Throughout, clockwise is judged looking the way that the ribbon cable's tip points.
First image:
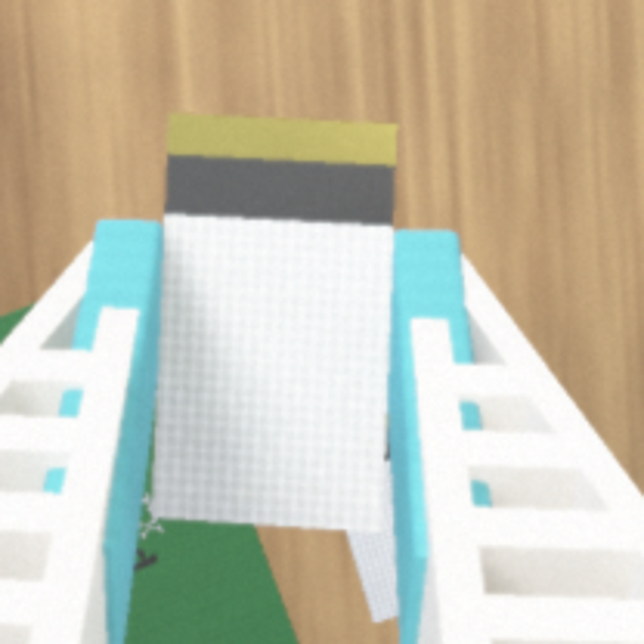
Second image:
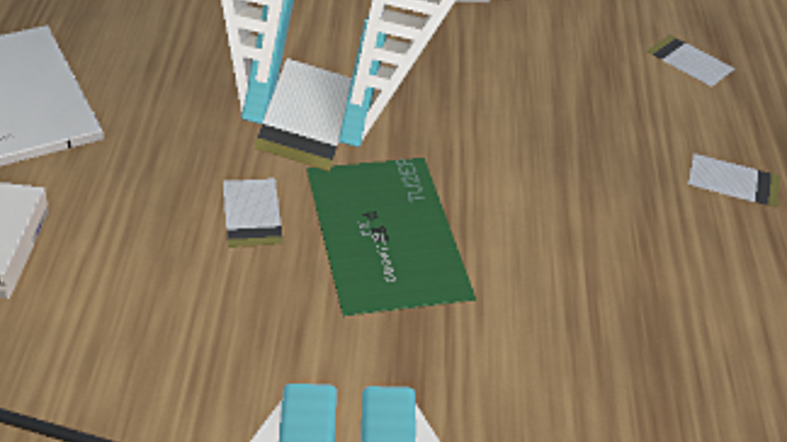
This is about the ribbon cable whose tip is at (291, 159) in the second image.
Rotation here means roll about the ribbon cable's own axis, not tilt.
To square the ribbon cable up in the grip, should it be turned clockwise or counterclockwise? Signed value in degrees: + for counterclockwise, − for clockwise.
-5
